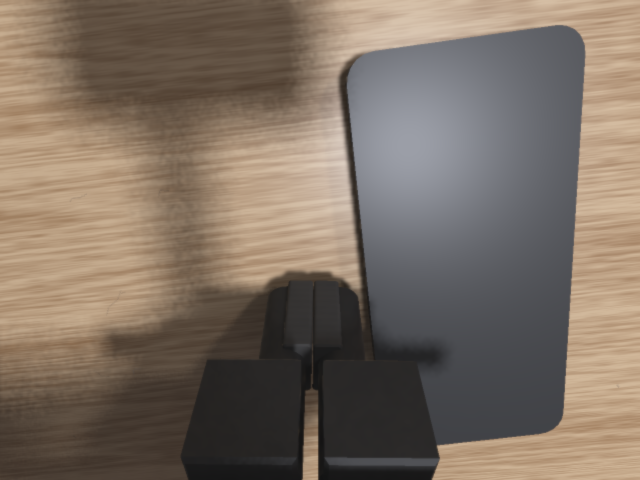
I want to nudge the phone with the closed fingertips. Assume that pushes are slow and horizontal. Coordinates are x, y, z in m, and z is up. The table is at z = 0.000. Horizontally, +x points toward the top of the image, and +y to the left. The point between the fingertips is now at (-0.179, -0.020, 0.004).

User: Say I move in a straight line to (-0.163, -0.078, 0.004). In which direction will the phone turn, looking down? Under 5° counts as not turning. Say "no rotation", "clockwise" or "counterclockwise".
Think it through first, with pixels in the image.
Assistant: The push goes from (313, 302) to (488, 258).
In the image, it goes mostly right.
The center of mass is at (464, 266).
The push's line passes through the center of mass.
Pushing right, through the center of mass, slides it with almost no turn.
Answer: no rotation
